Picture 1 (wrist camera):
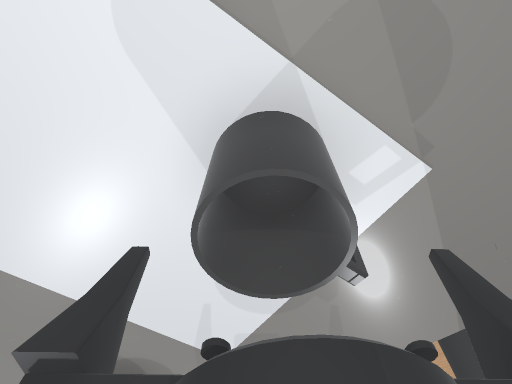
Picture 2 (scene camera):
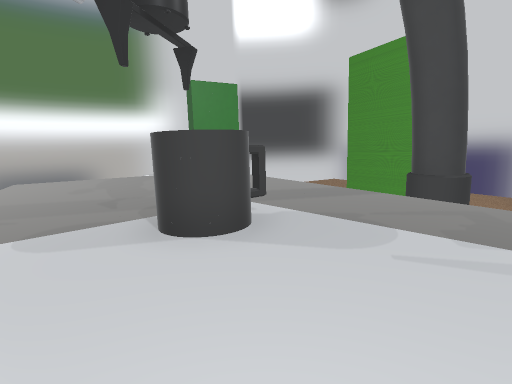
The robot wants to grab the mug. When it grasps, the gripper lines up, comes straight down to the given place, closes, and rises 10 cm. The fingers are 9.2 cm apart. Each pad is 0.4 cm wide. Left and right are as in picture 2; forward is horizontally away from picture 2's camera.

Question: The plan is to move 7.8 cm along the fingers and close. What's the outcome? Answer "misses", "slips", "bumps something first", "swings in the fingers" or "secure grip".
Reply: slips
